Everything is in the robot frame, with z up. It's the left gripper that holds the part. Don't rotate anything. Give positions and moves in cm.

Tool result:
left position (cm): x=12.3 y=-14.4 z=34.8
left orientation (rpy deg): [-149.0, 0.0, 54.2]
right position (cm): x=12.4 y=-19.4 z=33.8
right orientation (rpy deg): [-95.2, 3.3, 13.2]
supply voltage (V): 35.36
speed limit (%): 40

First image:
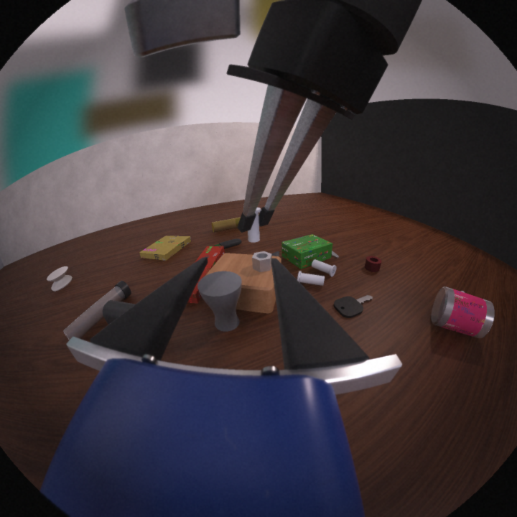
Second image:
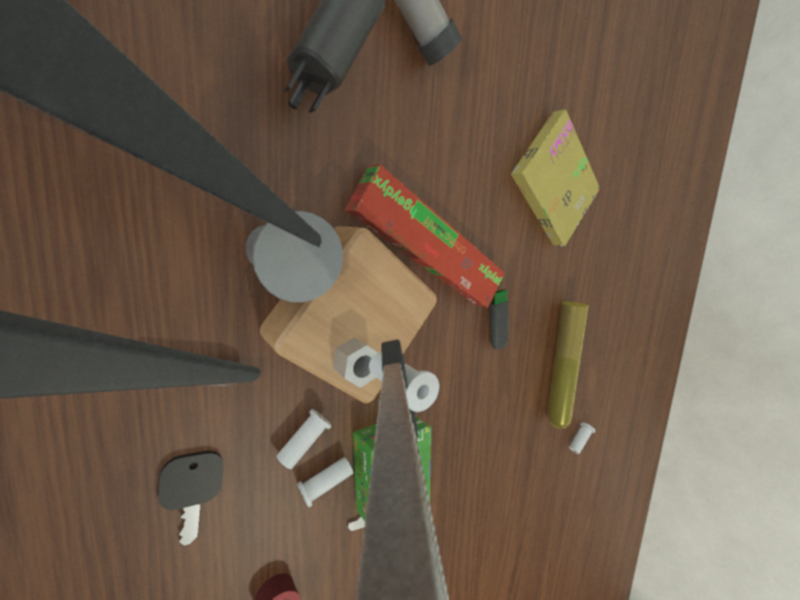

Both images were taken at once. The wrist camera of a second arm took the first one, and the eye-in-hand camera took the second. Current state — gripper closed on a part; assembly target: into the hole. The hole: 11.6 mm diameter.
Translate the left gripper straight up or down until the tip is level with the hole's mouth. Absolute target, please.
x=12.3 y=-14.4 z=32.8
